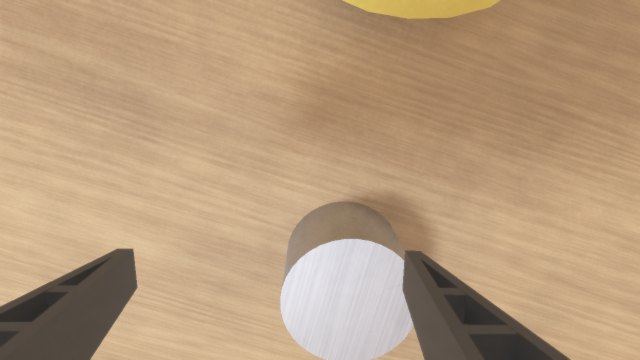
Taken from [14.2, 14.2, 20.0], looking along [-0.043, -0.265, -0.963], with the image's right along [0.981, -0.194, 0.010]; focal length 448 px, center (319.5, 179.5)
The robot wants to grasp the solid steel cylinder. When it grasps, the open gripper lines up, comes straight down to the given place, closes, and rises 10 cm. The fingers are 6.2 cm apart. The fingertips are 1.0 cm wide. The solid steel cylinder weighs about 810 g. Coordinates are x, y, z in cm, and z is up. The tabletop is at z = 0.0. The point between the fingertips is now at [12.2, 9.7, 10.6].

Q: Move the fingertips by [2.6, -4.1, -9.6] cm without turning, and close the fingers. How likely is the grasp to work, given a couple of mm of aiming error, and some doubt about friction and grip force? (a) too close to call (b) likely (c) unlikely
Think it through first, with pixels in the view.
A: Open fingertips: [297, 241] and [431, 242]
Their height above the table: 0.9 cm
Way in: a finger hits the solid steel cylinder at [293, 265].
Answer: c

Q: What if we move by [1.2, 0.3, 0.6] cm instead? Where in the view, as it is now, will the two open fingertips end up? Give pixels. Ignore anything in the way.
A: [173, 259] and [459, 262]

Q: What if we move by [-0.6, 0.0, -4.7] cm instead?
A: [172, 207] and [359, 208]
